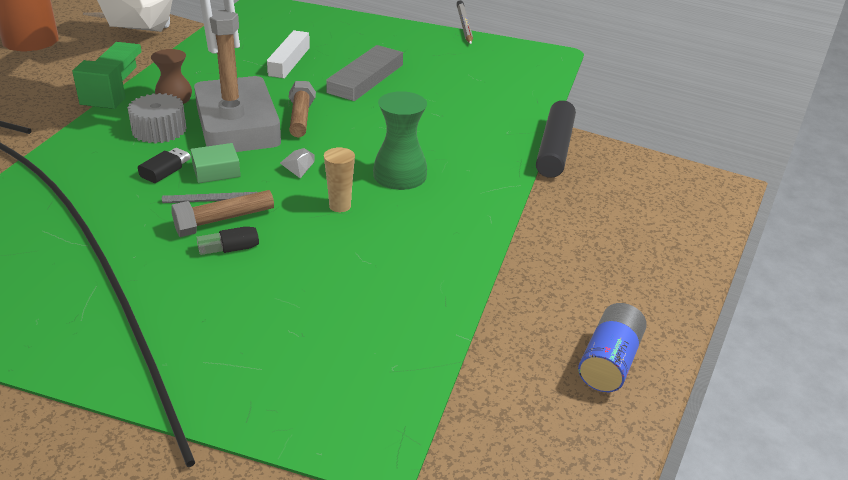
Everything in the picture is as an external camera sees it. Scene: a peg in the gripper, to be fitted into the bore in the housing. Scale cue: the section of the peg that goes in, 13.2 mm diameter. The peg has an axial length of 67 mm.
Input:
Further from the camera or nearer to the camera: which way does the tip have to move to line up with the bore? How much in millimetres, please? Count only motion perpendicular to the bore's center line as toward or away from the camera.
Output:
Nearer, 0.1 mm
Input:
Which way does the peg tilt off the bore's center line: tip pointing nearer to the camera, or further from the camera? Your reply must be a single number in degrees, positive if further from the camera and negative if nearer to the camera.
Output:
0
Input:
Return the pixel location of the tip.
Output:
(230,96)
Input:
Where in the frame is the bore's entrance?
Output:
(230,103)
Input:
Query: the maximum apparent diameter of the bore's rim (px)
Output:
18 px
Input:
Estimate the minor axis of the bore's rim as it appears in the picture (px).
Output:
8 px
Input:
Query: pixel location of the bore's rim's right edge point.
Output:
(240,102)
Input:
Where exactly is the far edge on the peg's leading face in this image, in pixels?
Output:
(229,93)
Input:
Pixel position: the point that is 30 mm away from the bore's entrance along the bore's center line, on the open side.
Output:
(227,68)
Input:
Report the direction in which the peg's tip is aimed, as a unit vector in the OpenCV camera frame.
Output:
[-0.05, 0.80, 0.60]
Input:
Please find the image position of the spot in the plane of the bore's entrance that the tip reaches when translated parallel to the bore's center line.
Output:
(230,103)
